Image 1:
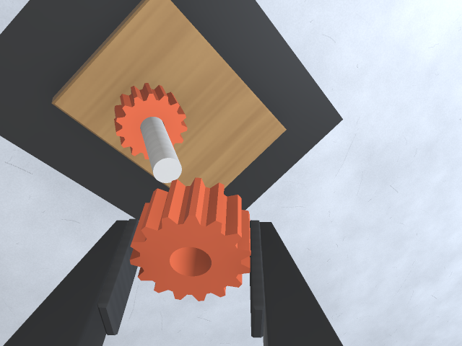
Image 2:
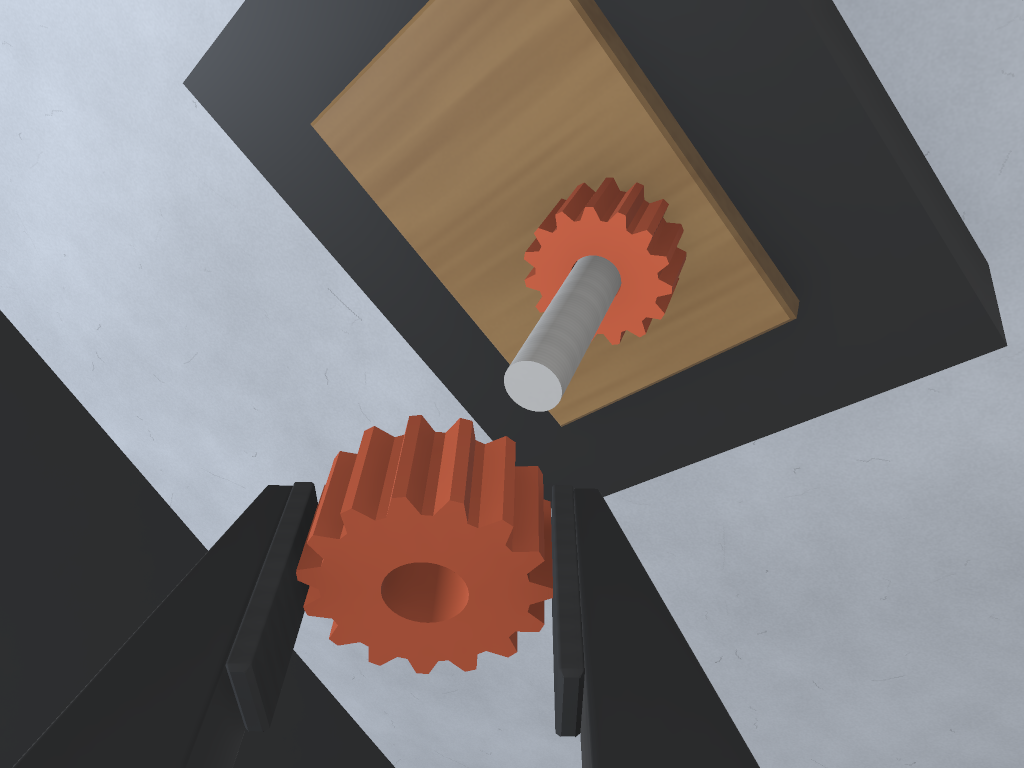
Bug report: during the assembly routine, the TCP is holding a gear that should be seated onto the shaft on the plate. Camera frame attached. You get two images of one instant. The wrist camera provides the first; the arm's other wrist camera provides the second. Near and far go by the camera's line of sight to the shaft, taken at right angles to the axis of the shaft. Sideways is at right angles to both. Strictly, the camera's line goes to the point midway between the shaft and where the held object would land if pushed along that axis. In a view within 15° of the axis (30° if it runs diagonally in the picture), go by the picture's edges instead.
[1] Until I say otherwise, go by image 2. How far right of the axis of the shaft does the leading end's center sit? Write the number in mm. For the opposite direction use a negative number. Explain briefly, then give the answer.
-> Leading end at [437, 506], shaft at [532, 386]
Gap along the axis ≈ 26.6 mm
Pushed straight on, it lands at [515, 381]
Its miss has a component of 17.8 px left
Scale that way ≈ 7.01 px/mm
Offset = 17.8 / 7.01 = 2.5 mm
So: -2.5
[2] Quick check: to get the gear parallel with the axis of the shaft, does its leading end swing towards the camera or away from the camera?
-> Towards
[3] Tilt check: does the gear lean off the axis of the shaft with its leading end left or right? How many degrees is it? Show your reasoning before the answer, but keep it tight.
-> Leading end at [437, 506]
10 mm back along its center line: [428, 569]
If it were straight, that would be at [398, 568]
The difference has a component of 25.9 px right
At about 9.27 px/mm, that's 25.9 / 9.27 = 2.8 mm
Its tail end leans asin(2.8 / 10) = 16° that way, so its leading end points left
So: Left, 16°
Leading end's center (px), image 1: [196, 221]
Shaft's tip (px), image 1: [167, 170]
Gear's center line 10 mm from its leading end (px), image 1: [192, 251]
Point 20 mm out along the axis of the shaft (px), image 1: [180, 207]
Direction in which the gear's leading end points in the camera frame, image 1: [0.02, -0.55, 0.83]
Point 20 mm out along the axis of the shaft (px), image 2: [479, 477]
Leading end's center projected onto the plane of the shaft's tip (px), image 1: [176, 170]
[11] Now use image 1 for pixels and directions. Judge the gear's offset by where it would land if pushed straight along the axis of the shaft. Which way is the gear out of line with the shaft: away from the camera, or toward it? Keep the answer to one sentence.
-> It is out of line away from the camera.
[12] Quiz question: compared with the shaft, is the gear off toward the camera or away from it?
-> Away from it
